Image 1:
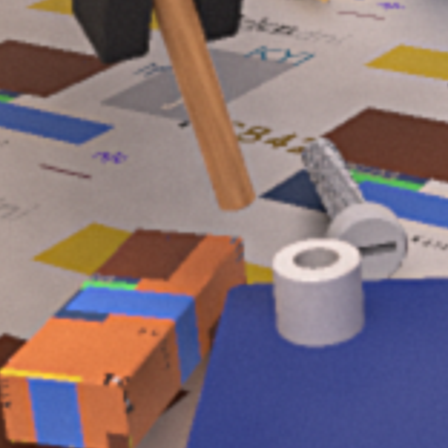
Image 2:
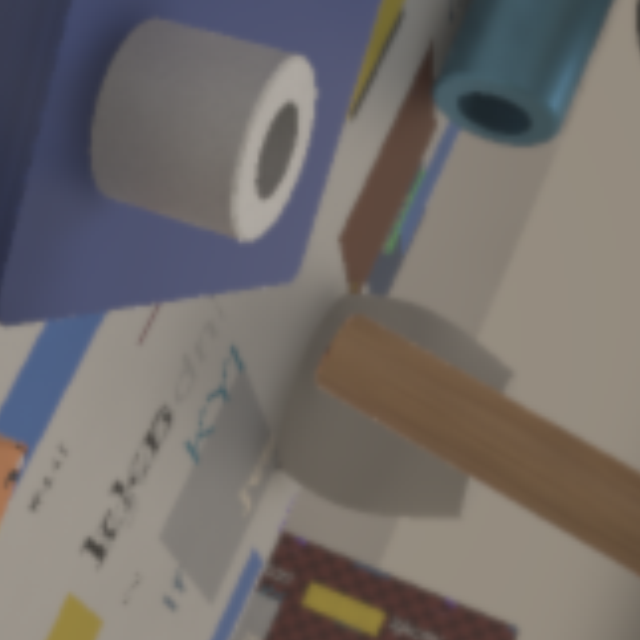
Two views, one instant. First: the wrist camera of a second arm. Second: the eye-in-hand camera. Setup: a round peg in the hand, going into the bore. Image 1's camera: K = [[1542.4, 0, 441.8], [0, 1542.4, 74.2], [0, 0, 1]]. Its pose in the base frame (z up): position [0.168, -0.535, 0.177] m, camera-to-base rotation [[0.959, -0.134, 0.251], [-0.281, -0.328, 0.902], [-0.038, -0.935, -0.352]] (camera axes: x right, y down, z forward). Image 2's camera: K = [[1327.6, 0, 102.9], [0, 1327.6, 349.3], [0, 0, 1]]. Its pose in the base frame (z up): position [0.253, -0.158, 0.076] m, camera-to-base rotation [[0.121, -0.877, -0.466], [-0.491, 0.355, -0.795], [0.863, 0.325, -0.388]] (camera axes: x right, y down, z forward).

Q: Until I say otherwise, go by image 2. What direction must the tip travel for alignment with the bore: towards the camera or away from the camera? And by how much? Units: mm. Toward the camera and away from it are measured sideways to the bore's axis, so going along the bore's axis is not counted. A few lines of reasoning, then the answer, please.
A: Image 2: tip at (334, 347), bore at (277, 151)
Image 1: tip at (238, 202), bore at (316, 258)
Let g be the gap along the axis, d the offset away from image 2's camera, and s the offset downward in image 2
s ≈ 15.0 mm
In image 2 it looks 9.8 mm out along the axis: 0.95 g + 0.32 d - 0.02 s = 9.8
In image 1 it looks 12.0 mm out along the axis: 0.89 g - 0.44 d + 0.1 s = 12.0
Solving: g = 11.1 mm, d = -1.4 mm
Final answer: 1.4 mm away

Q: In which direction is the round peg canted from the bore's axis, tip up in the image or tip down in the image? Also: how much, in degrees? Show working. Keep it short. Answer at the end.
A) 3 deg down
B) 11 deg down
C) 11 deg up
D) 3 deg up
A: Tip at (334, 347)
20 mm back along its center line: (542, 467)
If it were straight, that would be at (562, 427)
The difference has a component of 46.4 px down in the image
At about 12.1 px/mm, that's 46.4 / 12.1 = 3.8 mm
Its tail end leans asin(3.8 / 20) = 11° that way, so its tip points up in the image
Final answer: C

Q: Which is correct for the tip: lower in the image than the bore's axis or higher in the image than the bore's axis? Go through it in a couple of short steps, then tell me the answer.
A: Tip at (334, 347), bore at (277, 151)
Gap along the axis ≈ 11.1 mm
Pushed straight in, it lands at (221, 308)
Its miss has a component of 166.6 px down in the image
Scale that way ≈ 11.11 px/mm
Offset = 166.6 / 11.11 = 15.0 mm
Final answer: Lower
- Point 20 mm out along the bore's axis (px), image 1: (309, 164)
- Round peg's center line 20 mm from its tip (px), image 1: (208, 112)
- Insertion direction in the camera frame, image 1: [0.04, 0.94, 0.35]
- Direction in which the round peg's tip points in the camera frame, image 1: [0.24, 0.89, 0.38]
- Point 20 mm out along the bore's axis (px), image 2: (493, 214)
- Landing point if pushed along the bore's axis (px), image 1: (242, 253)

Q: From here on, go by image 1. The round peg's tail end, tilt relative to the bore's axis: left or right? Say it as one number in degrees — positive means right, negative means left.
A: -12

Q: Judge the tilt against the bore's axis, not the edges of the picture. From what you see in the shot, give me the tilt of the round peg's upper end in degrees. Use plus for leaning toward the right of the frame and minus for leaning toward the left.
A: -12°

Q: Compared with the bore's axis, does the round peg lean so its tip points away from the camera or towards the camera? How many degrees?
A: 1 deg away
